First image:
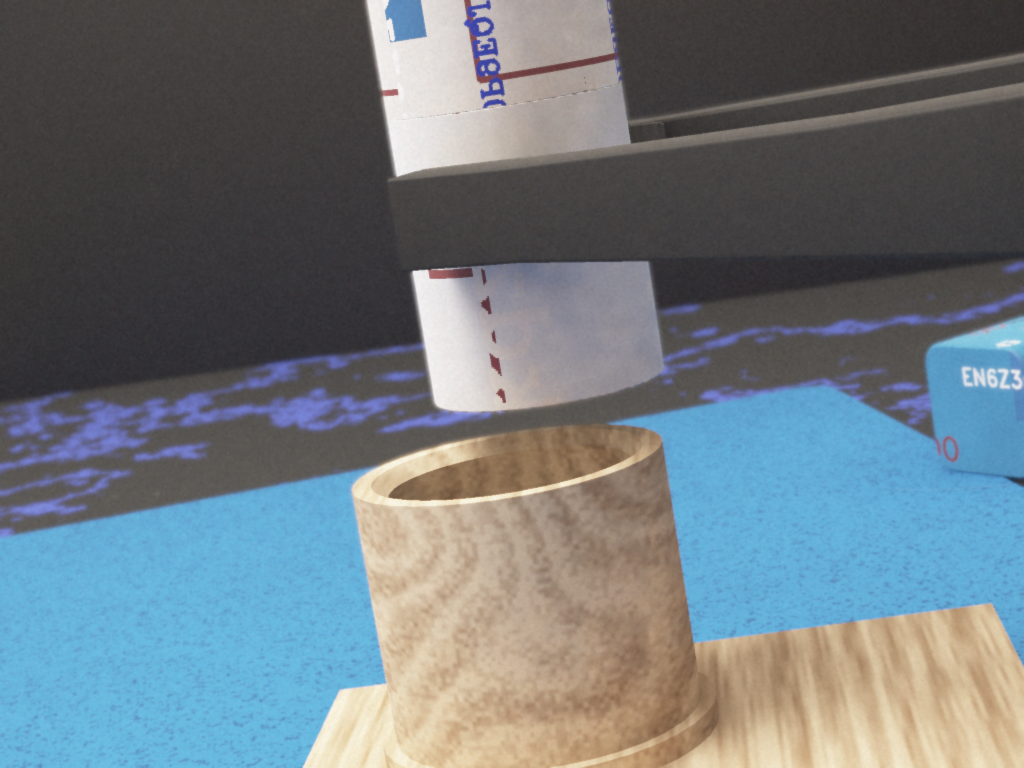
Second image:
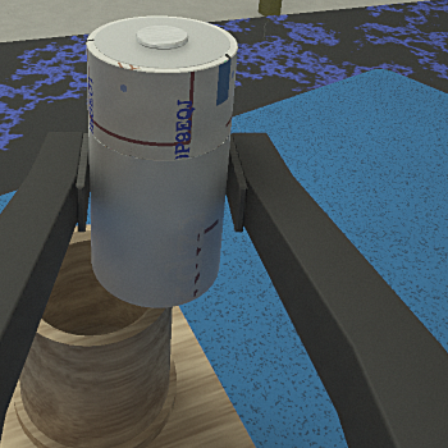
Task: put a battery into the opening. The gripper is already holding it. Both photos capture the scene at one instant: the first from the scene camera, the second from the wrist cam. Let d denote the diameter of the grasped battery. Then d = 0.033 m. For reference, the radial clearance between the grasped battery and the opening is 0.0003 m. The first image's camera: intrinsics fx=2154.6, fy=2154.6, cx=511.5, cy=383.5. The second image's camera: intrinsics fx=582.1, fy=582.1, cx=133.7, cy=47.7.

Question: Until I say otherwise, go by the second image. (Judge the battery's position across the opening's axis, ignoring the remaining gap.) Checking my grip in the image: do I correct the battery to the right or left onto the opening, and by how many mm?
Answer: Left, 16.3 mm

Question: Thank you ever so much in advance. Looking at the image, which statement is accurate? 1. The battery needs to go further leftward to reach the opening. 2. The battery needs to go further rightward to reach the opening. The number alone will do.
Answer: 1

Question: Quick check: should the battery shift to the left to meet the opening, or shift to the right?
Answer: It should shift to the left.

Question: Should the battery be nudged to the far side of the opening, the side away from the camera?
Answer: Yes
